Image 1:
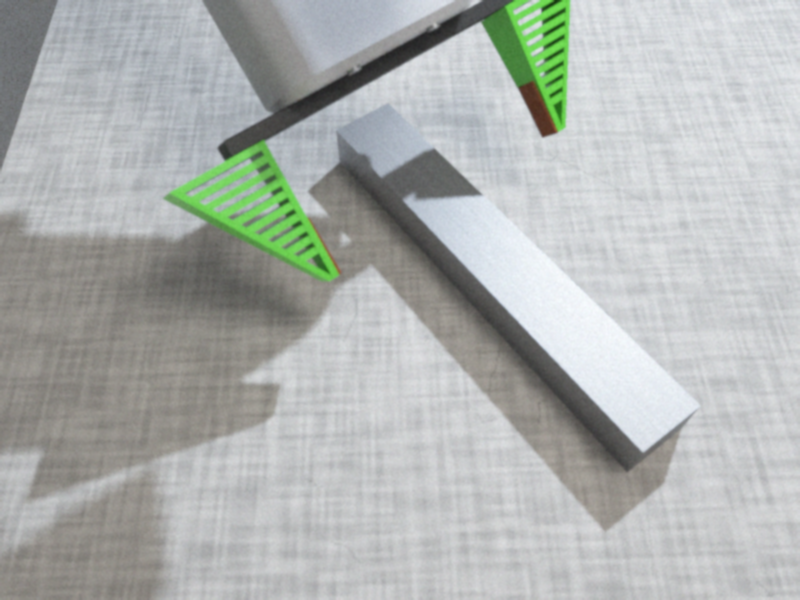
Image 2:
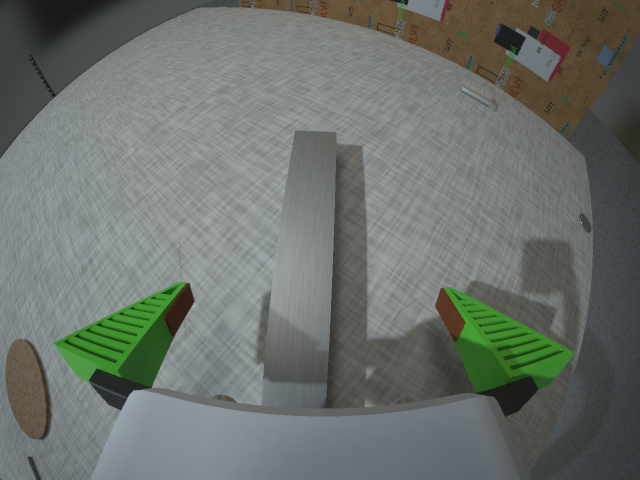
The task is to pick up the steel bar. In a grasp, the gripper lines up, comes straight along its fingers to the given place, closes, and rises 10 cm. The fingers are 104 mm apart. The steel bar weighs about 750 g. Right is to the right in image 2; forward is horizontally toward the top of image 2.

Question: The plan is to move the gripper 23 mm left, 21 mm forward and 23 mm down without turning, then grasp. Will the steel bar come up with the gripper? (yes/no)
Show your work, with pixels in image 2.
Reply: Open fingertips: (179, 262) and (371, 269)
Their height above the table: 11 mm
Way in: clear.
The fingers overlap it by 19 mm from their tips.
Width at the pads: 27 mm
Once gripped, the pads press on it head-on.
Weight: about 750 g
Center of mass: (304, 266)
The pads can hold that.
Answer: yes

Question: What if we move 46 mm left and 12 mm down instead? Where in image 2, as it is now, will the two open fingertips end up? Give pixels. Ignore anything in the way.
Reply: (131, 290) and (329, 306)
